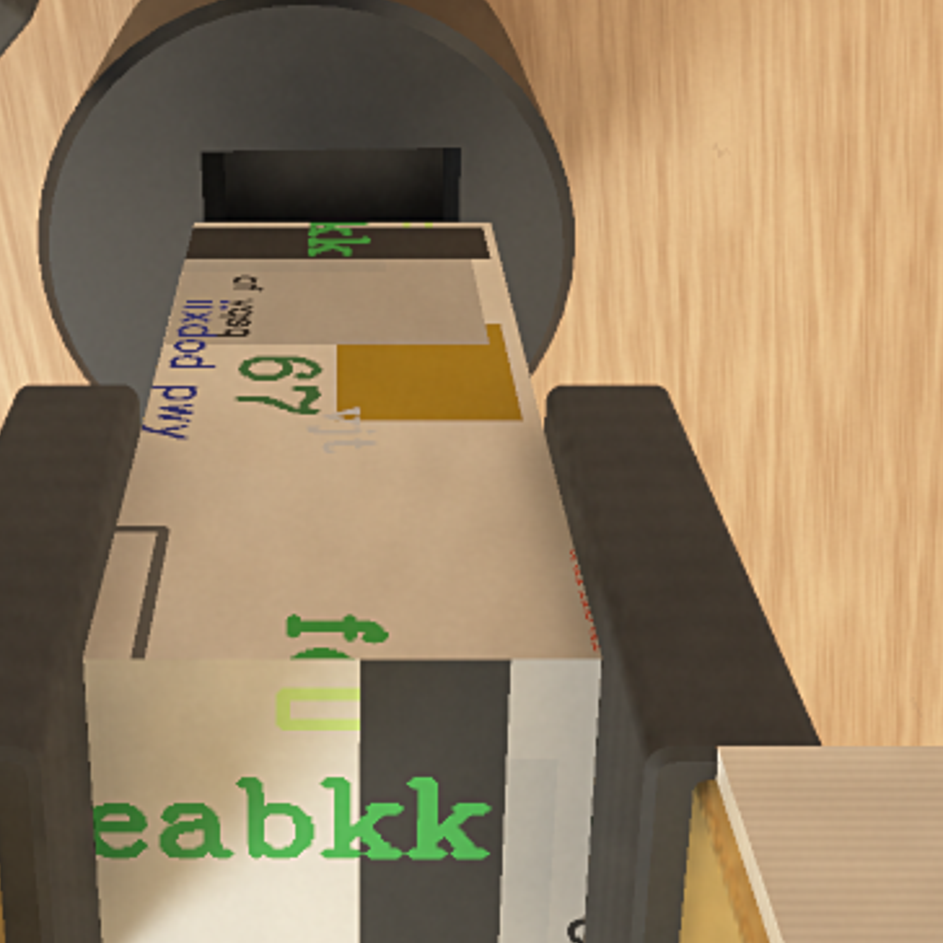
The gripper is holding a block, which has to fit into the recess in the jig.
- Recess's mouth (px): (332, 240)
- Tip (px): (342, 323)
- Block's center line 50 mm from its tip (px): (342, 642)
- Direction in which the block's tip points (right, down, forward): [0.00, -0.33, 0.94]
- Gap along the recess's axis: 2.71 cm
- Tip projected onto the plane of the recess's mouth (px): (342, 223)
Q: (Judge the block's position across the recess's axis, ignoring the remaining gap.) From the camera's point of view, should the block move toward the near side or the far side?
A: Toward the far side.
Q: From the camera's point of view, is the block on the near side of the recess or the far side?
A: The near side.
